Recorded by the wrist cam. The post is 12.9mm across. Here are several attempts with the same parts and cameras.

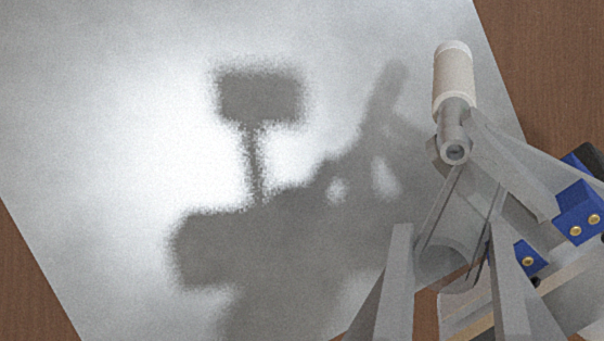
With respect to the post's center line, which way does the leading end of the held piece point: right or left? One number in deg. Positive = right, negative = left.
15
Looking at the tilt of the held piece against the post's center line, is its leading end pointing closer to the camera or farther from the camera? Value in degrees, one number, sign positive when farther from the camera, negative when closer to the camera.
1
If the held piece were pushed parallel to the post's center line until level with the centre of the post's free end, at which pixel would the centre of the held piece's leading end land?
(476, 151)

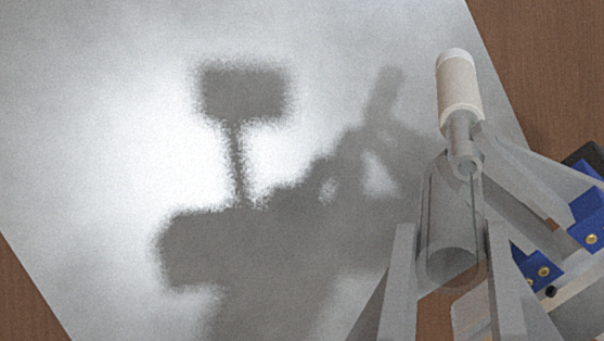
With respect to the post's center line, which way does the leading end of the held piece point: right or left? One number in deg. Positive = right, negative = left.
2
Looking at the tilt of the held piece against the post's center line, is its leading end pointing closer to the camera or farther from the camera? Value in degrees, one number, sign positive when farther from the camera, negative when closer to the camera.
1
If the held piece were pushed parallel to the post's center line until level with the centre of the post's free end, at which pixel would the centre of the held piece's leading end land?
(449, 160)

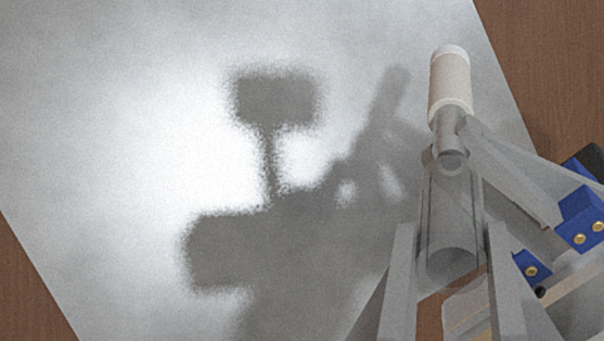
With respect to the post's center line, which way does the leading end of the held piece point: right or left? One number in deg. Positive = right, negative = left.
0
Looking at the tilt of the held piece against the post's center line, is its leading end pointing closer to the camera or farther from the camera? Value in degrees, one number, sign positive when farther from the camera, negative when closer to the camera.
0
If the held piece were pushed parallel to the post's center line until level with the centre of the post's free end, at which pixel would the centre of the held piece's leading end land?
(451, 162)

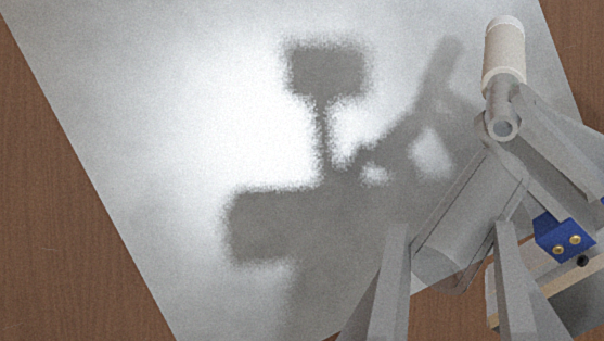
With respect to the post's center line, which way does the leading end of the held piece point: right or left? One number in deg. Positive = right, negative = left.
24
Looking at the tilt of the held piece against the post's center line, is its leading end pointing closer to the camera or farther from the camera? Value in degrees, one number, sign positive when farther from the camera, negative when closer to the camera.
-11
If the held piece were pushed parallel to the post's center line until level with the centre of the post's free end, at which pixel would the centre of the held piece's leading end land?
(502, 128)

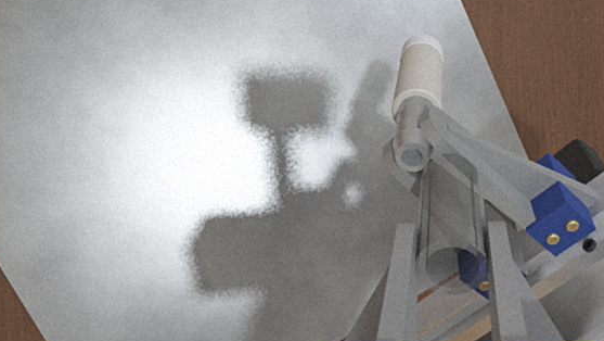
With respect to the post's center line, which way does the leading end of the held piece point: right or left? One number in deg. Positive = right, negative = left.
0
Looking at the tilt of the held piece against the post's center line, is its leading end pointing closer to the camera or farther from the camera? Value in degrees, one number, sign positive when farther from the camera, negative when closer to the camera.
0
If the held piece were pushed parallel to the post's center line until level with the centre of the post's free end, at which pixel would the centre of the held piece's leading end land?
(451, 179)

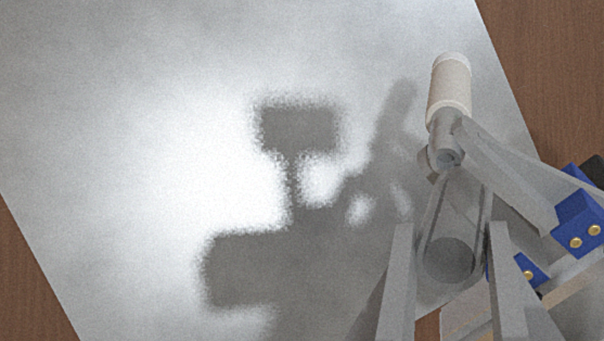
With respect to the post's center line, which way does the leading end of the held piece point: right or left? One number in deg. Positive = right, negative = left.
5
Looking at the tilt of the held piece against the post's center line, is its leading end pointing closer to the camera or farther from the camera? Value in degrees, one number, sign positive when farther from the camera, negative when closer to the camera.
7
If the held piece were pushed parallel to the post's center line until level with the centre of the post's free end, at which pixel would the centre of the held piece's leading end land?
(463, 174)

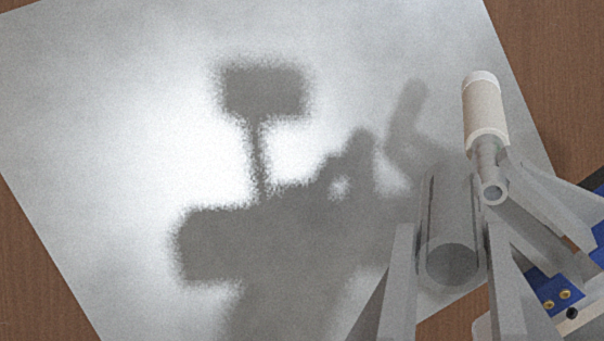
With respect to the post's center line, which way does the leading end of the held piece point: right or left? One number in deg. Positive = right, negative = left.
0
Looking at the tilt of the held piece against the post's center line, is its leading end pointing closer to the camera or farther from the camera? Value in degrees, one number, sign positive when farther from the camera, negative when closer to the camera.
4
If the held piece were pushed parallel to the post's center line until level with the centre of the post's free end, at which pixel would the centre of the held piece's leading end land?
(451, 165)

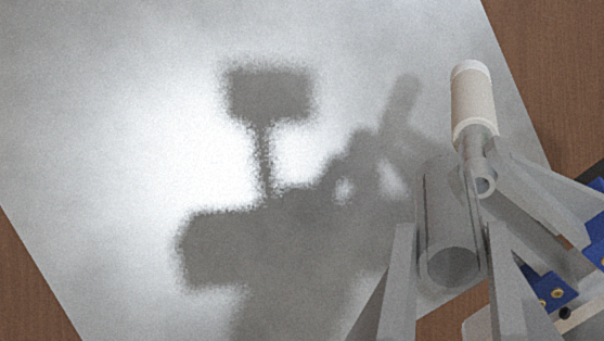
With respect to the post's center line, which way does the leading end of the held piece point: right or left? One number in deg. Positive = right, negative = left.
-4
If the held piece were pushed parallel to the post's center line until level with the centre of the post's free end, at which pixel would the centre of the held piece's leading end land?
(444, 173)
